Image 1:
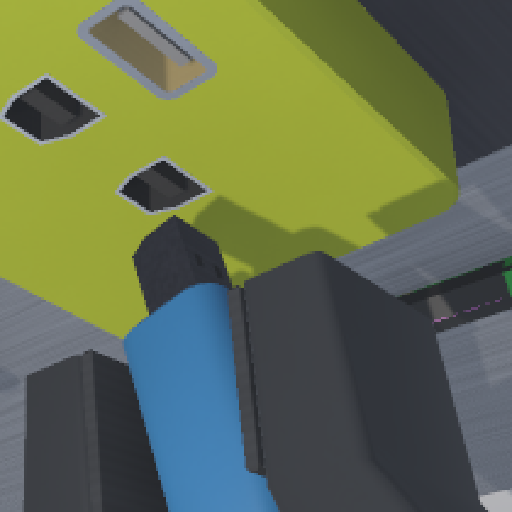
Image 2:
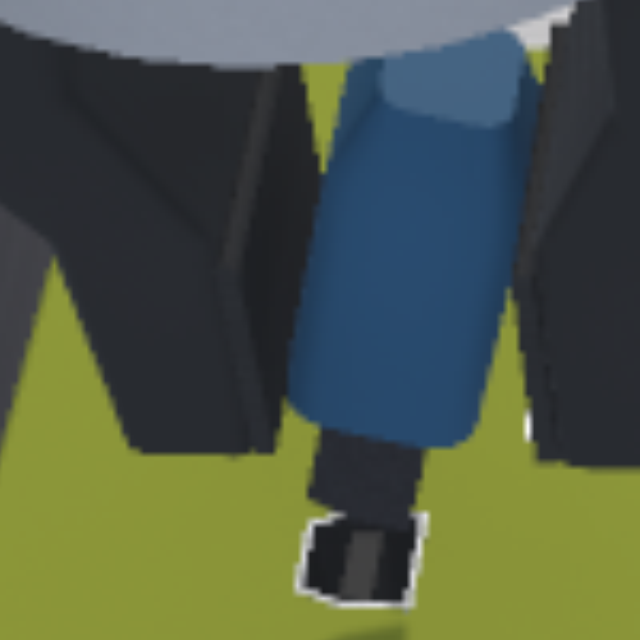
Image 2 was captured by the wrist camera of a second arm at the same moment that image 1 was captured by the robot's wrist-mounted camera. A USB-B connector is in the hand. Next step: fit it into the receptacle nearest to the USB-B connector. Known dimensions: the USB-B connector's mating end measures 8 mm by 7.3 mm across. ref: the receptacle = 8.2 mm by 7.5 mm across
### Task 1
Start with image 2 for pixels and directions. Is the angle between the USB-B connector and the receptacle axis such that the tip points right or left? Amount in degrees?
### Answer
14° left
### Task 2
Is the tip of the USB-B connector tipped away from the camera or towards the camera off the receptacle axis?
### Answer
away
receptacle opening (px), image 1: (160, 189)
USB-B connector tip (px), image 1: (171, 246)
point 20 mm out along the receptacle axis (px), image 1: (167, 344)
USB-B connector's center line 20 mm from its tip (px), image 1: (216, 389)
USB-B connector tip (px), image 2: (364, 480)
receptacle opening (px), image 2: (360, 558)
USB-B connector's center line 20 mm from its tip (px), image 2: (406, 284)
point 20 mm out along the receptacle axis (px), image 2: (327, 360)
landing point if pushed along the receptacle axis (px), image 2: (376, 558)
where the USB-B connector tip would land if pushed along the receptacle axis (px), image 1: (168, 184)
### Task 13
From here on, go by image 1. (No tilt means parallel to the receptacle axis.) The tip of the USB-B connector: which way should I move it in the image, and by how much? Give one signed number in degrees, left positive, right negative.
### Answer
-11°
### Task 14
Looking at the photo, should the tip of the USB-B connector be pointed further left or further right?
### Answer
It should be pointed further right.
